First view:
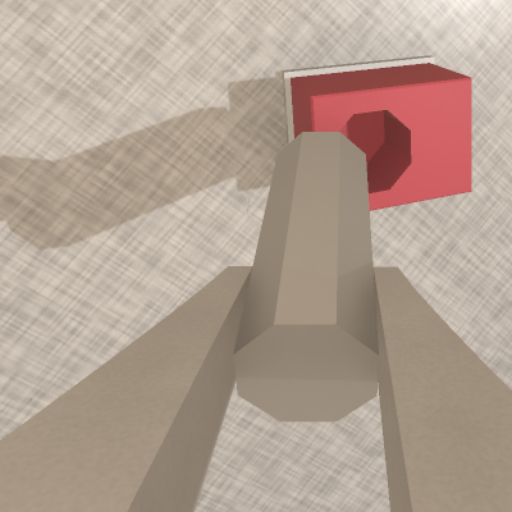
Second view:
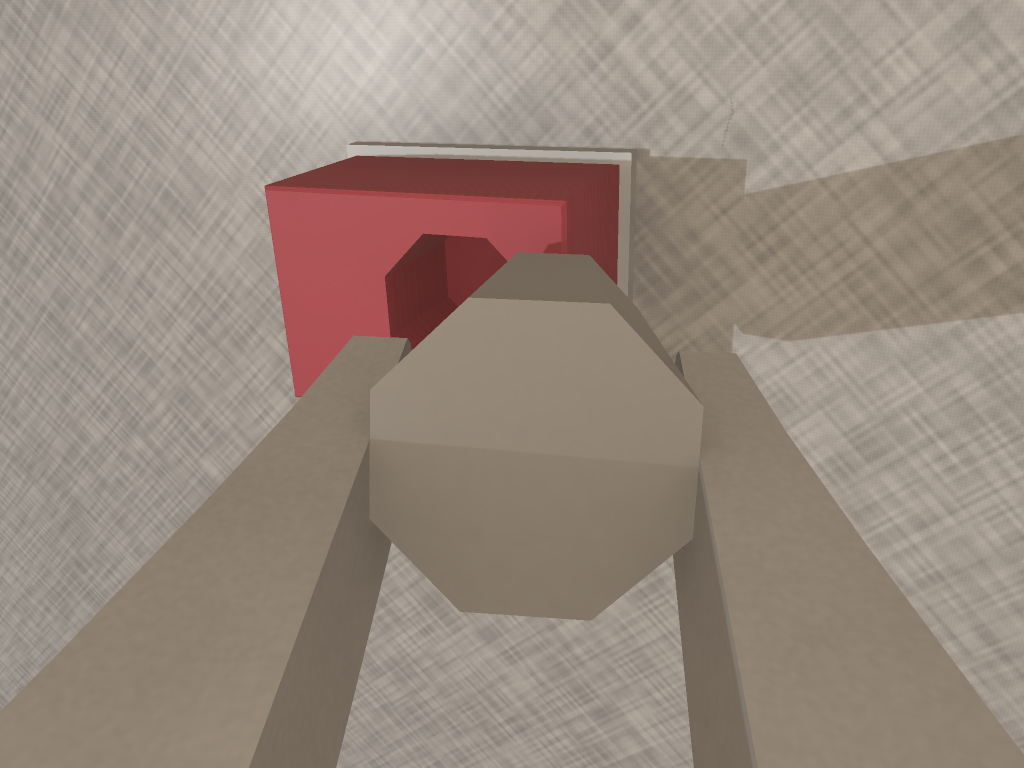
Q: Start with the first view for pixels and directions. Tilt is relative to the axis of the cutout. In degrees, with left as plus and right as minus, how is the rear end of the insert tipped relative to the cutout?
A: +17°
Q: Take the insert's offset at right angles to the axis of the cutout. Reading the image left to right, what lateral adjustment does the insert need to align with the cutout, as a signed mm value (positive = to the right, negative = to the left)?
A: +20.4 mm
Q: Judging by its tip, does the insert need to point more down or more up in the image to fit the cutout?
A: down
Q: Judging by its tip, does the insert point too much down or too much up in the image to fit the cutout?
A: up
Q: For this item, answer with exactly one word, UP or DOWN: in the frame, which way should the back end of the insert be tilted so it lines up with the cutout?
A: UP
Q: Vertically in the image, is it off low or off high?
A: Low
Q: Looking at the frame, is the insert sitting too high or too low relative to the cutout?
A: Too low
